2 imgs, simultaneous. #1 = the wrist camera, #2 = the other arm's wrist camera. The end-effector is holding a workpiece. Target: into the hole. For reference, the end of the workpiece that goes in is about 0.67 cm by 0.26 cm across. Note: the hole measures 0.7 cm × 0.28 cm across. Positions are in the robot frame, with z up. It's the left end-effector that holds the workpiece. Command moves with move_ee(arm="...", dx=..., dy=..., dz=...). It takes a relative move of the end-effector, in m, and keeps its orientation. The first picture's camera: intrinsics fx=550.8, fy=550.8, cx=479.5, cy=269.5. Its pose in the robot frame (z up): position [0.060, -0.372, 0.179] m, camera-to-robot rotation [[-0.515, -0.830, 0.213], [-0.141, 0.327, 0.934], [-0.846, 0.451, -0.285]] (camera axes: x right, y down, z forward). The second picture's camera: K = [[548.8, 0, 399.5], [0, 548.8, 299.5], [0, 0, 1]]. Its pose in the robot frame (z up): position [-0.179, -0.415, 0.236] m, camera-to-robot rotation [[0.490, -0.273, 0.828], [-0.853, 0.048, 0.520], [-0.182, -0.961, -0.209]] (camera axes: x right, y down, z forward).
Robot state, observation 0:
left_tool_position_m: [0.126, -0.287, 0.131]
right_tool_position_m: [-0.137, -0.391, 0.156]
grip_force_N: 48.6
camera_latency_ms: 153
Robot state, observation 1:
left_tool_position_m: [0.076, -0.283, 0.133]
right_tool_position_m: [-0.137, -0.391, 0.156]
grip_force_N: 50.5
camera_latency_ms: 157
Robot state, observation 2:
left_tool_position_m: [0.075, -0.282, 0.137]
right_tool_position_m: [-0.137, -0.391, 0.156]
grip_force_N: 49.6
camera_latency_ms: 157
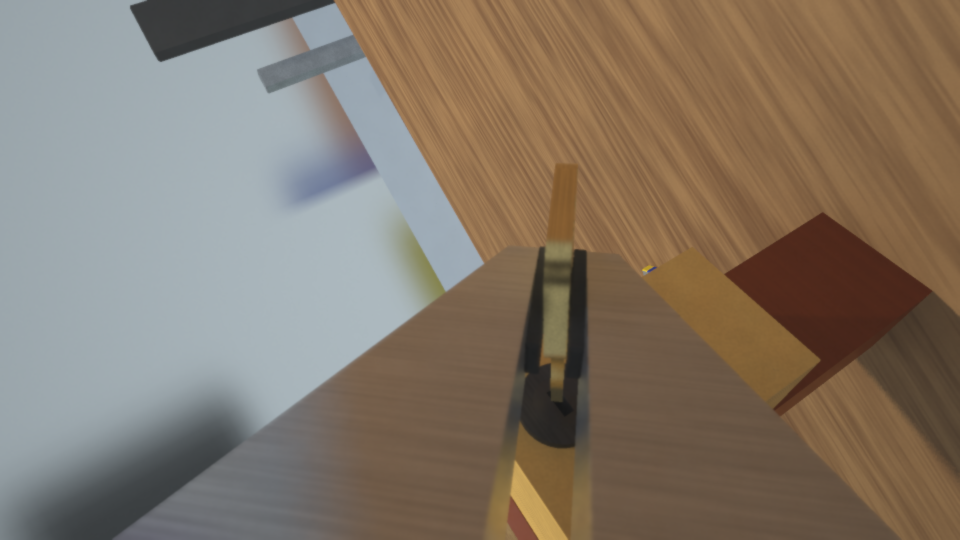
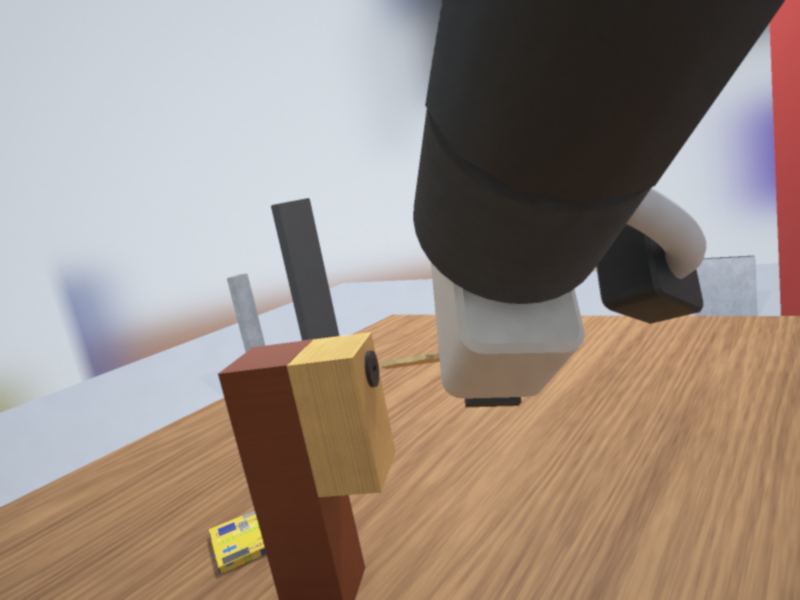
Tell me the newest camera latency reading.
157 ms
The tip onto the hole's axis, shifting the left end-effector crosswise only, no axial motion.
move_ee(arm="left", dx=0.000, dy=0.000, dz=-0.001)
